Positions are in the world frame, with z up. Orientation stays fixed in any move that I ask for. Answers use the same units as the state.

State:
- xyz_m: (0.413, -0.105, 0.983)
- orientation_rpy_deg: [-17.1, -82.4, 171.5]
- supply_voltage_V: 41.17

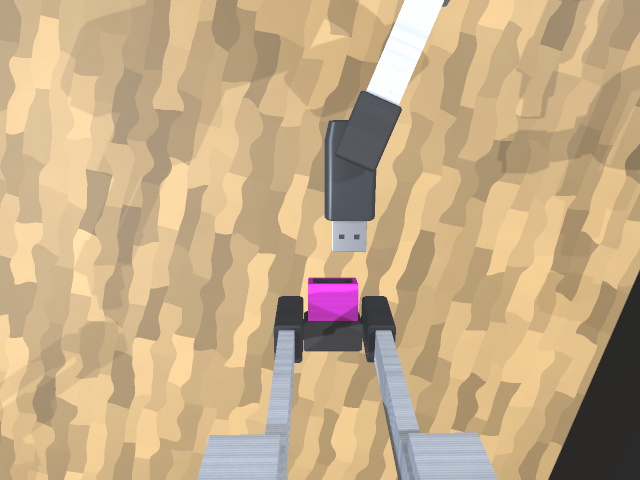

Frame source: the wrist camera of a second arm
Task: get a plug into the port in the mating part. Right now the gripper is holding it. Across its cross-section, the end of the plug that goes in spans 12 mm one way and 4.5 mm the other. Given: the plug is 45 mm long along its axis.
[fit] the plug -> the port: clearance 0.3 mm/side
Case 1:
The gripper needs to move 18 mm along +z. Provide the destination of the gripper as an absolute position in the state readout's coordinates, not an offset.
(0.413, -0.105, 1.001)
